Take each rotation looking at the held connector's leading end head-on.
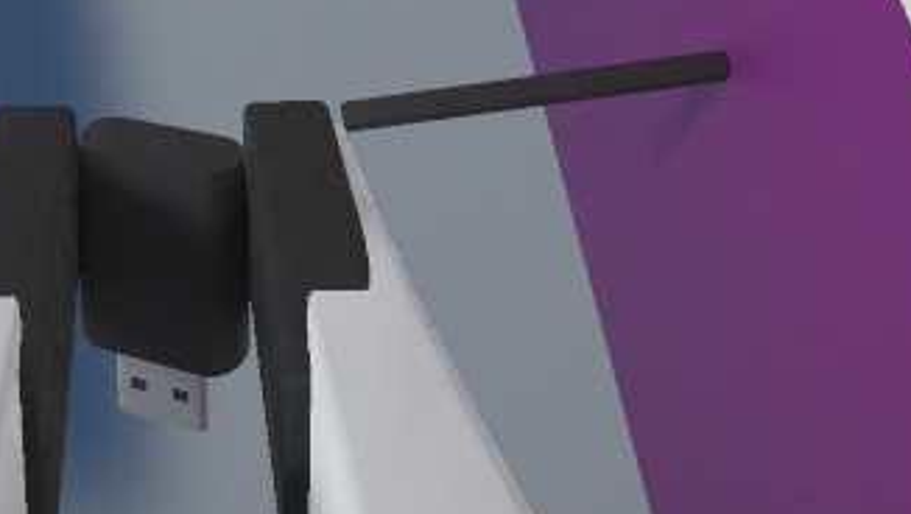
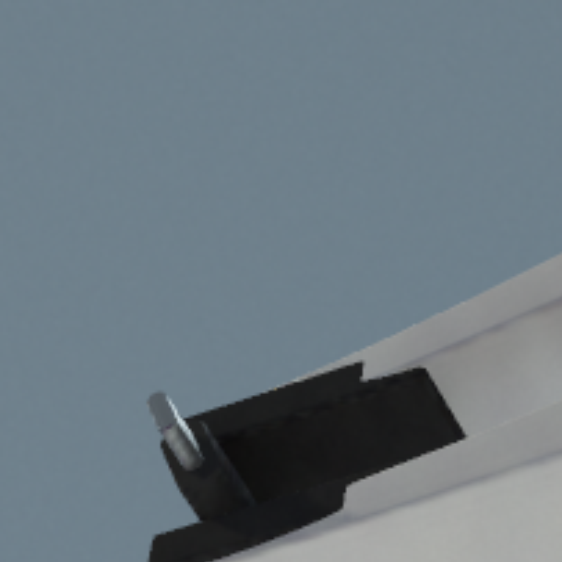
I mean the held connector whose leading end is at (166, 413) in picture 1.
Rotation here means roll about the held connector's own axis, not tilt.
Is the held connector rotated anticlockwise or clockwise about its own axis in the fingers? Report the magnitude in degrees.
Anticlockwise, 23 degrees
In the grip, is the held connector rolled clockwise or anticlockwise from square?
Anticlockwise
